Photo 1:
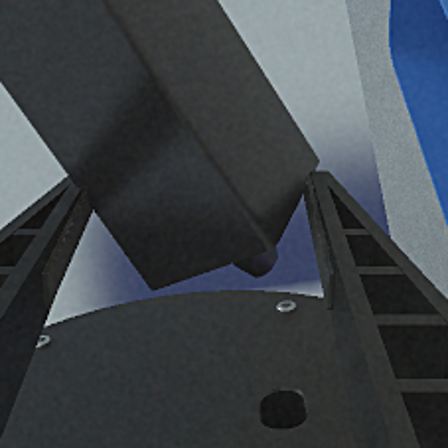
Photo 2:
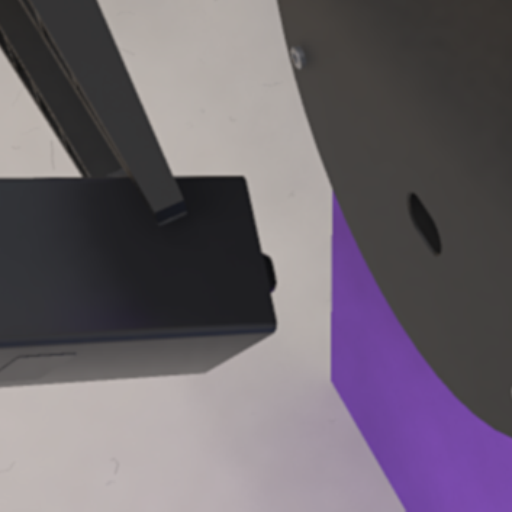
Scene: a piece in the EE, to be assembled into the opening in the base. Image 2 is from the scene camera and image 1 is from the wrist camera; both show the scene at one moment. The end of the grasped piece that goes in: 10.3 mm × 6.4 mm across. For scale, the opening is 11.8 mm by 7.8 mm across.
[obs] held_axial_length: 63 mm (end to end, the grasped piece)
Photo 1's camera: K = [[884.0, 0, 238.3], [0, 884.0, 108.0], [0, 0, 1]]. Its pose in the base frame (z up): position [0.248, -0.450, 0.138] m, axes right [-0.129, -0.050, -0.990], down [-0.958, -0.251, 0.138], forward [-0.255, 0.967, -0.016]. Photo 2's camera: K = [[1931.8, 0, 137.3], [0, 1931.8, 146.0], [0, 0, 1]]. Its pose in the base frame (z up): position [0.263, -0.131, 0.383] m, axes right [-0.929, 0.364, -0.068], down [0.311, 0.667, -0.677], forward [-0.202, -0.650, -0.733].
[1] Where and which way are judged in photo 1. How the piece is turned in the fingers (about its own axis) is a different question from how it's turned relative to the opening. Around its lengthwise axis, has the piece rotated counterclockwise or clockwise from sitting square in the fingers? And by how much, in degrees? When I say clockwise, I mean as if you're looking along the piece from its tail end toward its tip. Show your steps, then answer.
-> Across its tip, its midline runs from (256, 268) to (275, 262)
Square in the fingers, that would run from (256, 271) to (276, 259)
So it's rolled about 23° clockwise
Answer: 23° clockwise

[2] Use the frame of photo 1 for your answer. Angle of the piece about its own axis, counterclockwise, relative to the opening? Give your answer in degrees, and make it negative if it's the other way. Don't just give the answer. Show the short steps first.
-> Across its tip, its midline runs from (256, 268) to (275, 262)
Matched to the opening, that would run from (256, 271) to (276, 259)
So it's rolled about 26° clockwise
Answer: -26

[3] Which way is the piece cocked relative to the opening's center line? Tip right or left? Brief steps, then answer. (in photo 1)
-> Tip at (266, 265)
30 mm back along its center line: (166, 118)
If it were straight, that would be at (243, 91)
The difference has a component of 79.6 px left
At about 6.35 px/mm, that's 79.6 / 6.35 = 12.5 mm
Its tail end leans asin(12.5 / 30) = 25° that way, so its tip points right
Answer: right

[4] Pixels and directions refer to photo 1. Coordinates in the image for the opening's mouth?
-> (282, 407)

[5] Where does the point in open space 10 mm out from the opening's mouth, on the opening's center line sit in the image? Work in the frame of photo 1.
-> (276, 356)

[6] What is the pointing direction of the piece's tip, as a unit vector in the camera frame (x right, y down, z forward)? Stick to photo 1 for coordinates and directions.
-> [0.53, 0.81, 0.24]

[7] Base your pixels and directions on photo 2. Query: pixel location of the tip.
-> (268, 274)

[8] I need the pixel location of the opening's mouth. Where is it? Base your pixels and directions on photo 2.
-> (423, 223)

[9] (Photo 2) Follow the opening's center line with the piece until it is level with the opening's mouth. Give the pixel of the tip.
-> (420, 220)

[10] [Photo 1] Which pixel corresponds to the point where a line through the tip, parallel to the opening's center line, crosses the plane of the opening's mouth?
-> (285, 411)

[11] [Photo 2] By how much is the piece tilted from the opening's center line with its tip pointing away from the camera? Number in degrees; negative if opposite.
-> 20
